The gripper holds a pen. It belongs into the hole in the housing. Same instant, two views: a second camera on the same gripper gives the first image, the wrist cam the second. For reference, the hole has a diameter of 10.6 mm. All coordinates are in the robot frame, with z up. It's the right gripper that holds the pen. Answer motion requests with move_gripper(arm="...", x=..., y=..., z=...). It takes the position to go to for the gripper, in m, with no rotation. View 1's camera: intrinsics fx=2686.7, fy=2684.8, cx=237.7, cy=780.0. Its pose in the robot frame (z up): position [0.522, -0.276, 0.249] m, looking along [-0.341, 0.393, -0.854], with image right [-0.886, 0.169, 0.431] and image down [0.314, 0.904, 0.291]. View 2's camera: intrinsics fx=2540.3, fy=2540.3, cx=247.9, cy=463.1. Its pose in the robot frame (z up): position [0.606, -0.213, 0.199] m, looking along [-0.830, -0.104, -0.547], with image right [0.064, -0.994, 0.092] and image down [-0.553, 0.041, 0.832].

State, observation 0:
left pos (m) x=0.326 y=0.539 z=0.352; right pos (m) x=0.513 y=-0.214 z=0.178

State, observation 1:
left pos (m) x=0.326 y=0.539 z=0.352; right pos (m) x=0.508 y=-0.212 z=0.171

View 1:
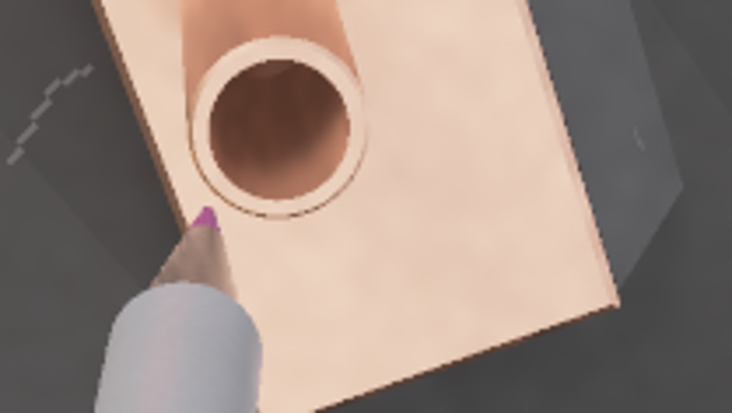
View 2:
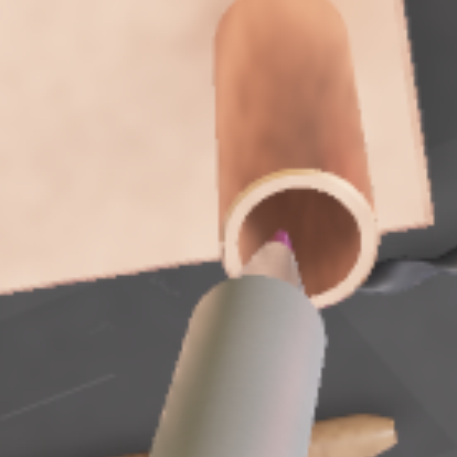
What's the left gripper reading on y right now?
0.539 m
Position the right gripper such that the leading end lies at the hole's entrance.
move_gripper(arm="right", x=0.498, y=-0.215, z=0.164)
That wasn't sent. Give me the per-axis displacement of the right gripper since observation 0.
x=-0.005 y=0.002 z=-0.007
